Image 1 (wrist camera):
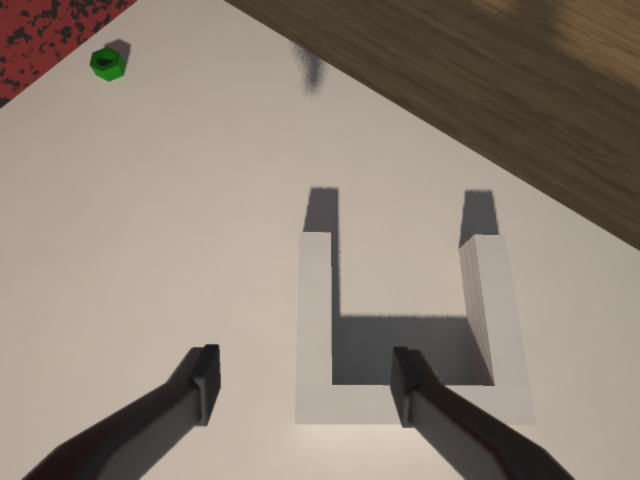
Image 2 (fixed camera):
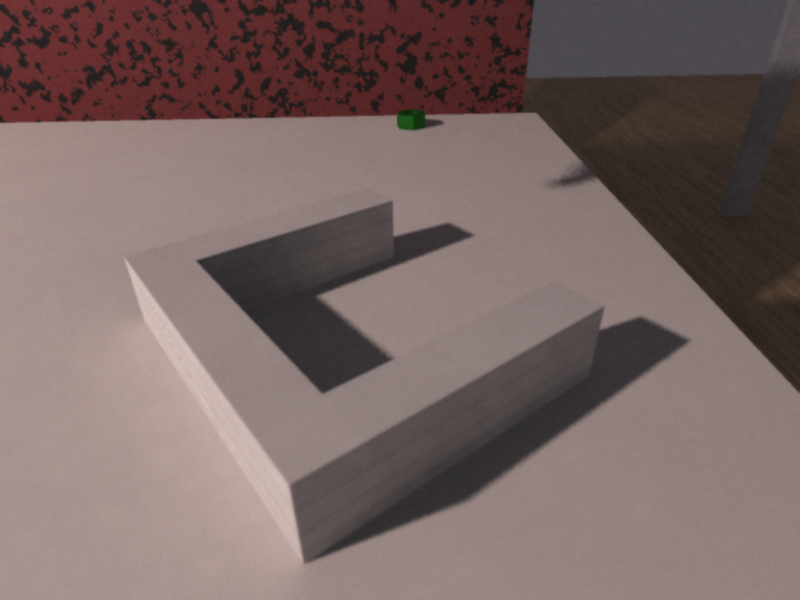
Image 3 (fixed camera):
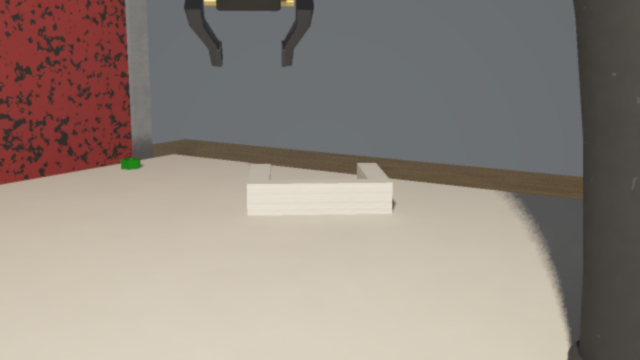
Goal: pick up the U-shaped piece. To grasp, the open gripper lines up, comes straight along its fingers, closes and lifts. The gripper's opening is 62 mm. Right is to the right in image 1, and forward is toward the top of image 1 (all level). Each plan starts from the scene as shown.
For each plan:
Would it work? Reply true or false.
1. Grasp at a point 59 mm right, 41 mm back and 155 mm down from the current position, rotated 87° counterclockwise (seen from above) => false
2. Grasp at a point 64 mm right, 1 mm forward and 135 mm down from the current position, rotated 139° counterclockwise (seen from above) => false
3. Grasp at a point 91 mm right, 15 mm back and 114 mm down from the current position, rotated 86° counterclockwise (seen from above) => false
